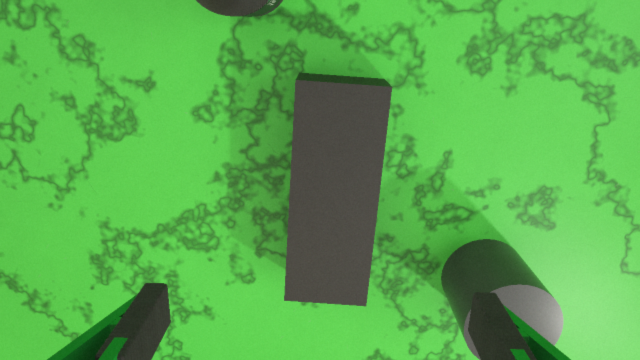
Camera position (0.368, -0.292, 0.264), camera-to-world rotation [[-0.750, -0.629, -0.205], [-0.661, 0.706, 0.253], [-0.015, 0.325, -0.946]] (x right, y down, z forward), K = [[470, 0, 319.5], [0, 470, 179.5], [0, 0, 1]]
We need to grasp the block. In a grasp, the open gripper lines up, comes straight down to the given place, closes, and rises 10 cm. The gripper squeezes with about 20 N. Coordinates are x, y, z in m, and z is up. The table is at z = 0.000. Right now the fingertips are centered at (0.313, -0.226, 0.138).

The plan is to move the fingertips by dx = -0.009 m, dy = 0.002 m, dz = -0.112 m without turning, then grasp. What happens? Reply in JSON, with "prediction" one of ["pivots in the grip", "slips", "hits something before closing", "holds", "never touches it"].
{"prediction": "holds"}
